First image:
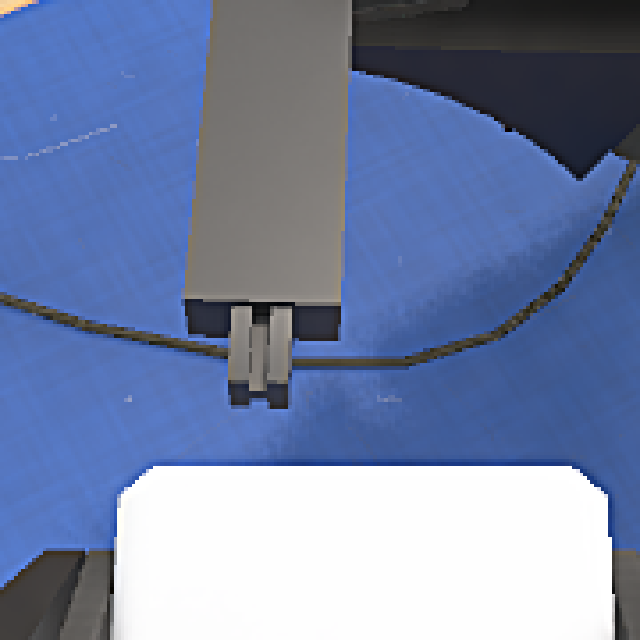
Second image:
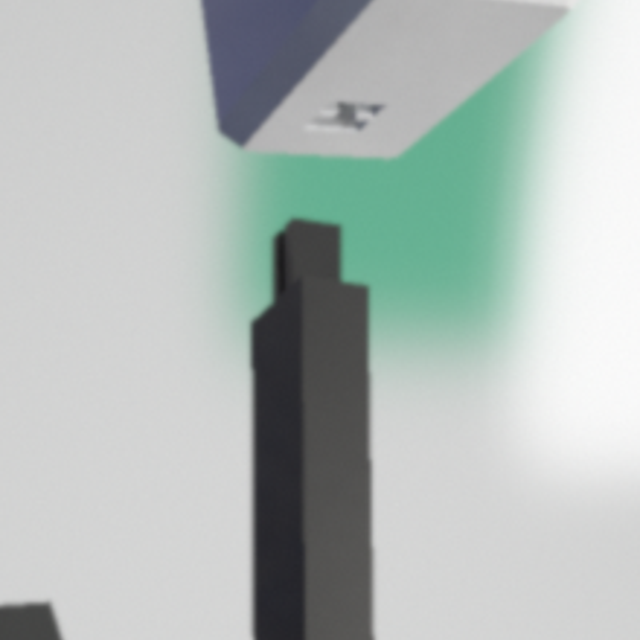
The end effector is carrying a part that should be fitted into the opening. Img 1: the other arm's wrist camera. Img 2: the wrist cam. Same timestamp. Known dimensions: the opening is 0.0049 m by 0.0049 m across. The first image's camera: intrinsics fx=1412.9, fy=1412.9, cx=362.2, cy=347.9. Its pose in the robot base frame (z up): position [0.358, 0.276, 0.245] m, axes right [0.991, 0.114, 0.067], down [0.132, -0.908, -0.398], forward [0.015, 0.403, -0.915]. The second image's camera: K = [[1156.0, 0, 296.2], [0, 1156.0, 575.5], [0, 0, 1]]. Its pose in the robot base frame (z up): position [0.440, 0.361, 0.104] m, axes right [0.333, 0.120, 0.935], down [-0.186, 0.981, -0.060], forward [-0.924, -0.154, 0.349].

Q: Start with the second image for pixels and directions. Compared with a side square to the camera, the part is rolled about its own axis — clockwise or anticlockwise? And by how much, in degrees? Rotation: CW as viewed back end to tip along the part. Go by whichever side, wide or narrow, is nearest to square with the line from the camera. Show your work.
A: Across its tip, its midline runs from [281, 226] to [330, 234]
Square to the camera, that would run from [279, 231] to [333, 230]
So it's rolled about 23° clockwise
=> 23° clockwise

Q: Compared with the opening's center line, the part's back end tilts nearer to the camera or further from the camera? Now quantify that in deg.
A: 5° nearer

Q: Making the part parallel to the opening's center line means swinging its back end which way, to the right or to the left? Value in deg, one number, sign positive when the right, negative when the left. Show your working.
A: Tip at [306, 230]
30 mm back along its center line: [309, 570]
If it were straight, that would be at [351, 569]
The difference has a component of 40.1 px to the left
At about 11.63 px/mm, that's 40.1 / 11.63 = 3.4 mm
Its back end leans asin(3.4 / 30) = 7° that way, so its tip points to the right
=> +7

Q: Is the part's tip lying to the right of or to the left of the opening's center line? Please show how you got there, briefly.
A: Tip at [306, 230], opening at [344, 117]
Gap along the axis ≈ 9.5 mm
Pushed straight in, it lands at [292, 124]
Its miss has a component of 53.0 px to the left
Scale that way ≈ 11.42 px/mm
Offset = 53.0 / 11.42 = 4.6 mm
=> left

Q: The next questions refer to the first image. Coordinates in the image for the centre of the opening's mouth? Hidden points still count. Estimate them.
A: [278, 501]

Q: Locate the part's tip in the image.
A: [258, 395]

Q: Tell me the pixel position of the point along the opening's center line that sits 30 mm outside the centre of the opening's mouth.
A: [286, 134]

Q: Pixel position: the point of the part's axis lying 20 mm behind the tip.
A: [272, 183]

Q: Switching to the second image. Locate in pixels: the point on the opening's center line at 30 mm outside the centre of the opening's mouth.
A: [390, 455]

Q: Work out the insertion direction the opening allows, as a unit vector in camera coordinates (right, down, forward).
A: [-0.13, -0.99, 0.02]

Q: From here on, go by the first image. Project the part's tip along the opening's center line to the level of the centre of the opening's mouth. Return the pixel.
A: [255, 515]

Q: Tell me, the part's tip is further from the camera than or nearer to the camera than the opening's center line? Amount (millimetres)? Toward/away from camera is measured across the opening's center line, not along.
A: 4.3 mm further

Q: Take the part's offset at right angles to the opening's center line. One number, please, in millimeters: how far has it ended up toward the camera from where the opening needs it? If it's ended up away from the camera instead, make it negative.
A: -4.3 mm
